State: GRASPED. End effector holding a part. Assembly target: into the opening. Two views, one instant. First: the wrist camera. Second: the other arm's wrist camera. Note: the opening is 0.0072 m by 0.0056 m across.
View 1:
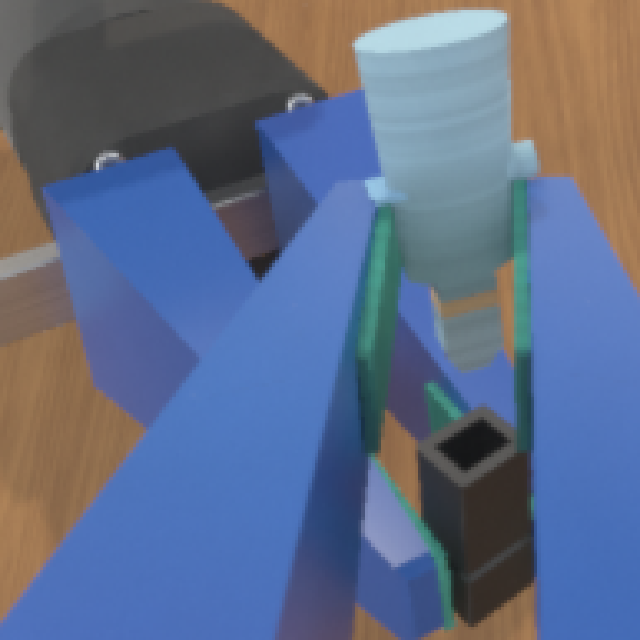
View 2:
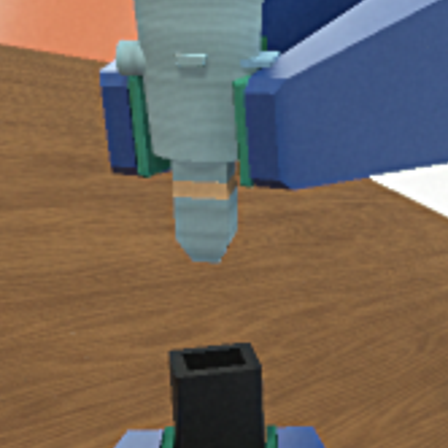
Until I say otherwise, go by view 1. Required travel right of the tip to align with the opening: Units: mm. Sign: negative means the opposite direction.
0
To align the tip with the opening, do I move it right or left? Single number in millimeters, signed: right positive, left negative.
0
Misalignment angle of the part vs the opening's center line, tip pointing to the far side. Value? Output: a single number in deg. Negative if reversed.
-4
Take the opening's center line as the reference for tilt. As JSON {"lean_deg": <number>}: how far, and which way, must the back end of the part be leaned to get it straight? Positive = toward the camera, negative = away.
{"lean_deg": 4}
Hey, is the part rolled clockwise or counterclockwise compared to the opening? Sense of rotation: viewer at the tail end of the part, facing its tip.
Clockwise
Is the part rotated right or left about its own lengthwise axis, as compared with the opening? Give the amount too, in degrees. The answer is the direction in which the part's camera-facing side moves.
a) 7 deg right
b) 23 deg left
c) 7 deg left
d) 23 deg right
b
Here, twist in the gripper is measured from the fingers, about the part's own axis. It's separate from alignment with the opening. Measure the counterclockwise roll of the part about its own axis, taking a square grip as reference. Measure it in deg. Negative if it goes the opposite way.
+18
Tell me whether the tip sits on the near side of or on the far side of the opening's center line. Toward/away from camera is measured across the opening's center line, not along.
Near side
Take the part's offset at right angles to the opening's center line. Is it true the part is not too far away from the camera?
Yes
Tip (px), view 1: [472, 363]
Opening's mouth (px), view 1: [473, 444]
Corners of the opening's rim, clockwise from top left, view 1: [433, 446], [481, 416], [512, 441], [464, 473]
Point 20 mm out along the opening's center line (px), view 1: [465, 305]
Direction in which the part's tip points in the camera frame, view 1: [0.08, 0.90, 0.42]
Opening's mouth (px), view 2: [214, 359]
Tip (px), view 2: [208, 258]
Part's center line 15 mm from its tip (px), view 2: [203, 135]
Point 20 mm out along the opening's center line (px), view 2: [204, 200]
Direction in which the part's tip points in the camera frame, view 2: [0.01, 0.89, 0.46]
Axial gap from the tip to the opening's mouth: 13 mm
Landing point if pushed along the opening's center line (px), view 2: [214, 356]
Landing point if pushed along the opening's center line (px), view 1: [477, 449]
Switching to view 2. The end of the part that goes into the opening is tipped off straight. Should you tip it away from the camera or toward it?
toward
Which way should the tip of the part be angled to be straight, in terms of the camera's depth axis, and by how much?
Toward the camera, 5°
